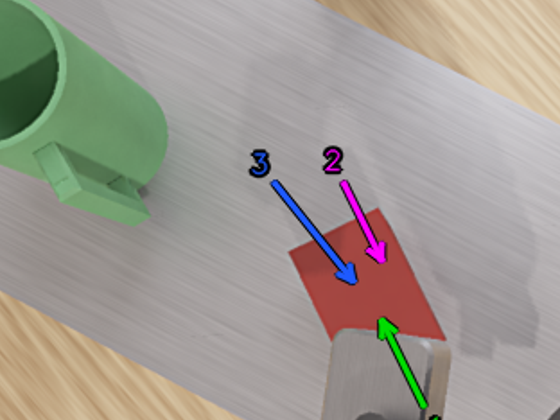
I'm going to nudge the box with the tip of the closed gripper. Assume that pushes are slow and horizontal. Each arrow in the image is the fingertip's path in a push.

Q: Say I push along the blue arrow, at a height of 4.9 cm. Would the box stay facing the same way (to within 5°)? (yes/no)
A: yes

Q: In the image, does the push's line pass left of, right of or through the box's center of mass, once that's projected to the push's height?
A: Through it

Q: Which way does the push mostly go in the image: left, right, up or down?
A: down

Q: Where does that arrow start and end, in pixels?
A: From [274, 183] to [353, 281]
